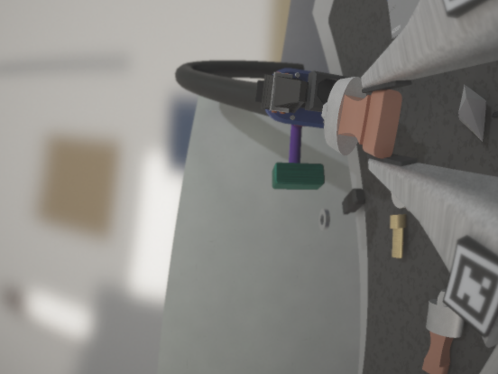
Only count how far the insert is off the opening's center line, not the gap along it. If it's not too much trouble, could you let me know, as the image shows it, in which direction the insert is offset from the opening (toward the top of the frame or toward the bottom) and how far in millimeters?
Toward the bottom of the frame, 14.2 mm
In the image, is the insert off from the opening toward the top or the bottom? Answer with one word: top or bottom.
bottom
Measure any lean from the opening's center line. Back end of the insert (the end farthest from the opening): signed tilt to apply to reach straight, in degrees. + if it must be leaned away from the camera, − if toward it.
2°
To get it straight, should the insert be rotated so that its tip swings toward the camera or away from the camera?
Toward the camera
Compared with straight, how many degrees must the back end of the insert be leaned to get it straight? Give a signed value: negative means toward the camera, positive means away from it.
+2°
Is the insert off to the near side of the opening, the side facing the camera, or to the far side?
near
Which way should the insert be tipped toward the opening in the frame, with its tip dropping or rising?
dropping
